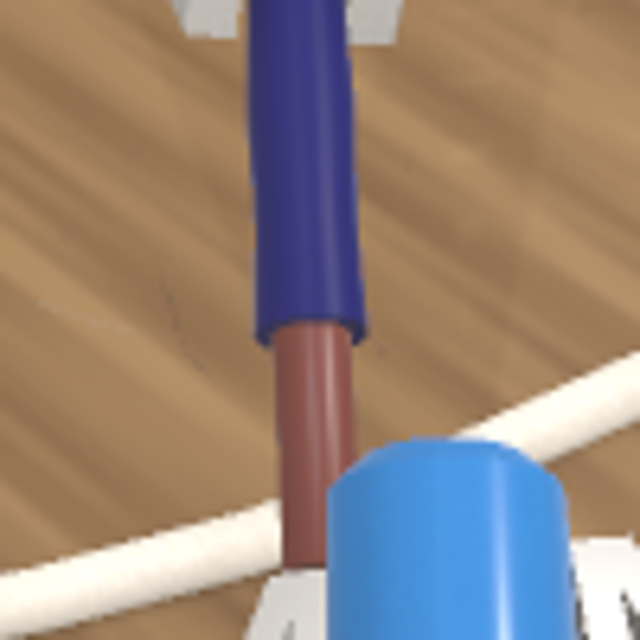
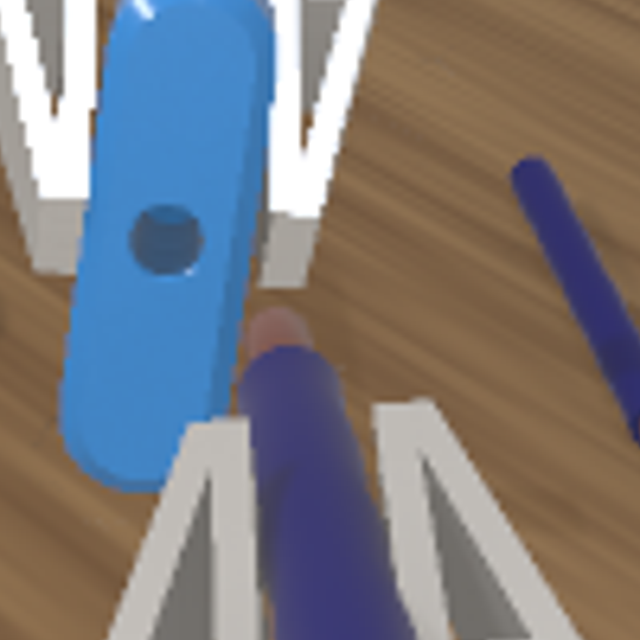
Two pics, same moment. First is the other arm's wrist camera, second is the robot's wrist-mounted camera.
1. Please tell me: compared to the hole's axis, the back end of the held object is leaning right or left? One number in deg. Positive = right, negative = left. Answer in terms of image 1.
-2

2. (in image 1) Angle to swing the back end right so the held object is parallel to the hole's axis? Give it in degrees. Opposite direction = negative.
+2

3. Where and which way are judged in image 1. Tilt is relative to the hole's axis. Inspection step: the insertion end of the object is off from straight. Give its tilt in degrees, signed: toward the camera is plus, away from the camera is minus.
-3°

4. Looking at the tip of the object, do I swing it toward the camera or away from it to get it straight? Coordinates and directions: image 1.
Toward

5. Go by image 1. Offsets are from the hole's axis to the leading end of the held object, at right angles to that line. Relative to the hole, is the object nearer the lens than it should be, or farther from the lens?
Farther

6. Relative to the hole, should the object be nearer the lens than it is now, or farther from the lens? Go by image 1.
Nearer
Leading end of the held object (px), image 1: x=322, y=571
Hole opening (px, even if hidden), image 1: x=462, y=543
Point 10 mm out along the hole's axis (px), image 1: x=457, y=390
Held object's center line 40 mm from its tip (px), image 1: x=296, y=13
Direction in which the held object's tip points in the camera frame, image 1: [0.06, 0.93, -0.37]
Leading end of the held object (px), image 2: x=276, y=338
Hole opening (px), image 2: x=167, y=242
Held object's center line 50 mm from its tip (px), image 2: x=326, y=563
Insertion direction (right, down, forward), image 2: [-0.01, -0.22, 0.98]
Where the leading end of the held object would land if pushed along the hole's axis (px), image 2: x=276, y=336
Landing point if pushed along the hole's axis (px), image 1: x=322, y=581
